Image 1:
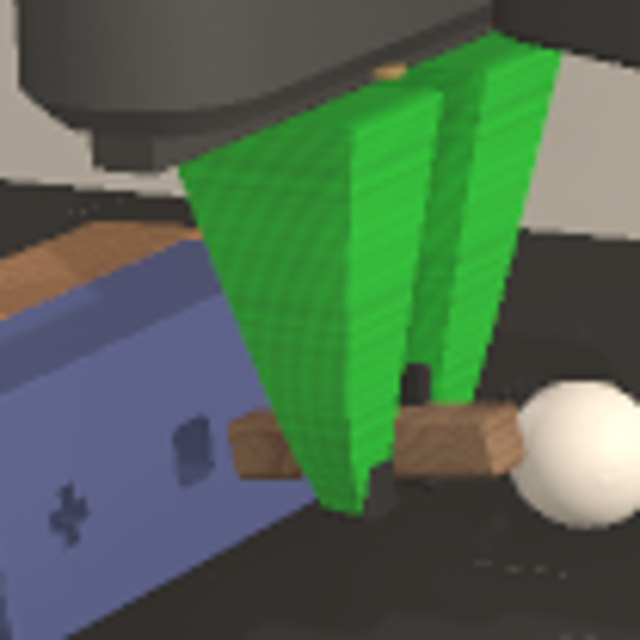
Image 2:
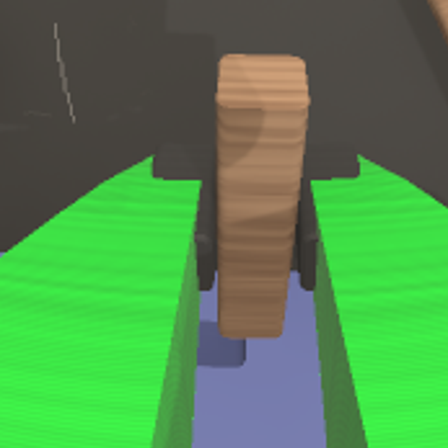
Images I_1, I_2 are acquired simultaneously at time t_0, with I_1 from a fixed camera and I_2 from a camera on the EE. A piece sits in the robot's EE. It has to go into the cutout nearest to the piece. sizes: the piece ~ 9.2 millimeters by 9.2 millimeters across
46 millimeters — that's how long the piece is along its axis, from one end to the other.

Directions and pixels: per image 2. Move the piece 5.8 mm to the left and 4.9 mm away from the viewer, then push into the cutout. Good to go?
Not yet. Swing the piece's rear end 8° away from the viewer, pivoting on its tip. Then make that move, and push it straight in.
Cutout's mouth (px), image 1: (193, 451)
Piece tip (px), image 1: (247, 444)
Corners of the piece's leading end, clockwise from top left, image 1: (223, 423), (257, 407), (270, 464), (236, 481)
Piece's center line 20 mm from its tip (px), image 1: (356, 442)
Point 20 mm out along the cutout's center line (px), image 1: (303, 465)
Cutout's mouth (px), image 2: (213, 343)
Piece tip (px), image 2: (250, 313)
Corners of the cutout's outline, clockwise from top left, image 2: (184, 320), (245, 321), (245, 368), (179, 366)
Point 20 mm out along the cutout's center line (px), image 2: (208, 266)
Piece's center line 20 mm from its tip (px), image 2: (254, 234)
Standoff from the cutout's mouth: 14.2 mm
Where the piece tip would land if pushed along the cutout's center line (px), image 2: (250, 365)
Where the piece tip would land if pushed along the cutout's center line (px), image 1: (169, 434)
